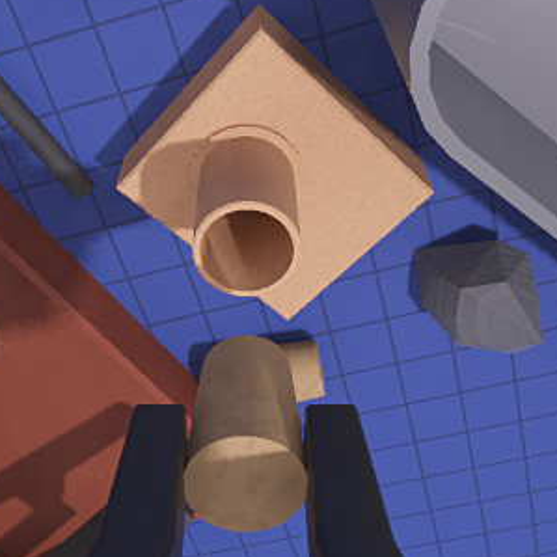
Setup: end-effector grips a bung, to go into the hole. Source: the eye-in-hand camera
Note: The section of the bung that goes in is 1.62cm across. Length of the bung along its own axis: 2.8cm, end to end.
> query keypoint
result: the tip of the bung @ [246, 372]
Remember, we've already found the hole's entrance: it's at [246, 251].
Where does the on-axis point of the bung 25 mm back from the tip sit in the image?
[245, 472]

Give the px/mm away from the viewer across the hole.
4.8

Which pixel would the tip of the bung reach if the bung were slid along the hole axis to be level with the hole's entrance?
[246, 291]

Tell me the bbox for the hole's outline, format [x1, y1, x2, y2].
[199, 209, 293, 291]

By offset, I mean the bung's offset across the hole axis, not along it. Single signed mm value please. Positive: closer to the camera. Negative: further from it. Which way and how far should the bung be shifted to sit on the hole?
8.5

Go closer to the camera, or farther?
Closer.

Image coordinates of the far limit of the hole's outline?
[246, 291]

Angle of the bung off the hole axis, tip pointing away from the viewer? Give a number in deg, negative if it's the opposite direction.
+4

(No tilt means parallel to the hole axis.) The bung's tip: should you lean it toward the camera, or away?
toward

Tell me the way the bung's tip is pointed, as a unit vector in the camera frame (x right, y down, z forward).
[0.01, -0.53, 0.85]

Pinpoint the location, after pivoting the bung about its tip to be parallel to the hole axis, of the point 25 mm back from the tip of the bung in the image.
[246, 482]

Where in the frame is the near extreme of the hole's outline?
[246, 209]

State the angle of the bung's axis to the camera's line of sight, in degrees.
34°

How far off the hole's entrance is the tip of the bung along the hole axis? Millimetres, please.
24.4 mm

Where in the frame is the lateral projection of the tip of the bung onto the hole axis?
[246, 330]

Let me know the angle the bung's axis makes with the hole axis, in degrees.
4°
